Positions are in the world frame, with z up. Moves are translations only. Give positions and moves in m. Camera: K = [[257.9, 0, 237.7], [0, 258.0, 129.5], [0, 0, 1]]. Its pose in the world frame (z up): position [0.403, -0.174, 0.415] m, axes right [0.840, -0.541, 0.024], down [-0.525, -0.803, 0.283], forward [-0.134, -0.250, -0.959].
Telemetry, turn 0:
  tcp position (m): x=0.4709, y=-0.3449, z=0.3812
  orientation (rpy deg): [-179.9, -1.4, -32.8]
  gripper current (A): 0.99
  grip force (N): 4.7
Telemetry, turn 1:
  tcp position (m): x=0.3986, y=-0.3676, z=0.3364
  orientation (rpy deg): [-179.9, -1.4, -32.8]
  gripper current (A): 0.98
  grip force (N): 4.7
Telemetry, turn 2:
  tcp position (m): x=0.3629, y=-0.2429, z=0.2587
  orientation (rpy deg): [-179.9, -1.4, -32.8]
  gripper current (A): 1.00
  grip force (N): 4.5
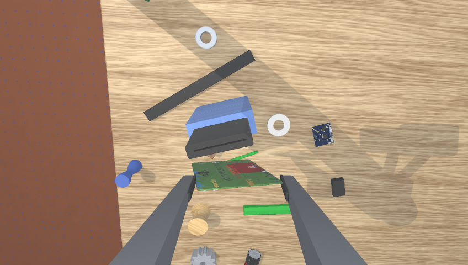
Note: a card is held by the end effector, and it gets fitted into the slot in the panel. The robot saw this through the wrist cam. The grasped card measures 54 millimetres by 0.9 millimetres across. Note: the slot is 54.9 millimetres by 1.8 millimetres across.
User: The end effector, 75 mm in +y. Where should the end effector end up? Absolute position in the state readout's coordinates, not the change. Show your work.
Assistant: Now at x=0.3629, y=-0.2429, z=0.2587
Move by x=0.0000, y=0.0750, z=0.0000
x: 0.3629 + 0.0000 = 0.3629
y: -0.2429 + 0.0750 = -0.1679
z: 0.2587 + 0.0000 = 0.2587
Final answer: x=0.3629, y=-0.1679, z=0.2587
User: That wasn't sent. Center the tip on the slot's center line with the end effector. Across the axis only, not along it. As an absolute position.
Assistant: x=0.3669, y=-0.2349, z=0.2587
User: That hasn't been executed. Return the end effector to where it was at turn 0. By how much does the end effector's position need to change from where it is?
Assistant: x=0.1080, y=-0.1020, z=0.1225
